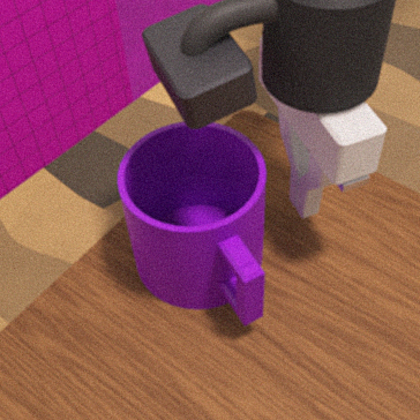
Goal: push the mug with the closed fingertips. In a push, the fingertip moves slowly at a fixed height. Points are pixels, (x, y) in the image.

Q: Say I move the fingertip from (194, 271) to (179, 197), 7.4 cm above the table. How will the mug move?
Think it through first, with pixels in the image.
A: In the image, it goes mostly up.
The center of mass is at (200, 230). Projected to the push's height, it's at (196, 185).
The push's line passes left of the center of mass.
Pushing up, left of the center of mass, turns it clockwise.
Answer: It slides, and turns clockwise by about 15° (seen from above).
